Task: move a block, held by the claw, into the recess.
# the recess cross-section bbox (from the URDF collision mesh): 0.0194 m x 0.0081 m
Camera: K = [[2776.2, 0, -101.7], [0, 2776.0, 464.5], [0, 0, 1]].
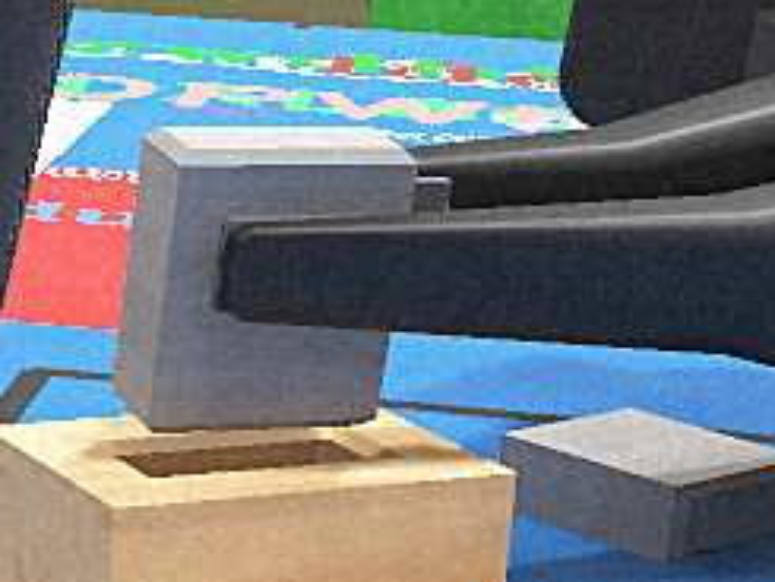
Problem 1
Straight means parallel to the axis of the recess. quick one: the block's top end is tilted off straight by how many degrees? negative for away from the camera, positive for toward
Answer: +6°

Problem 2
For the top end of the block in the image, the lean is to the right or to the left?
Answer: right

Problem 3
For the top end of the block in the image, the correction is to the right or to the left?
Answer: left

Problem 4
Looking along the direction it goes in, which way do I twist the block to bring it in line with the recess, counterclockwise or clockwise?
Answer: Twist it 5° counterclockwise.

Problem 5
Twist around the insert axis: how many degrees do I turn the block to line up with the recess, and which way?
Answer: 5°, counterclockwise
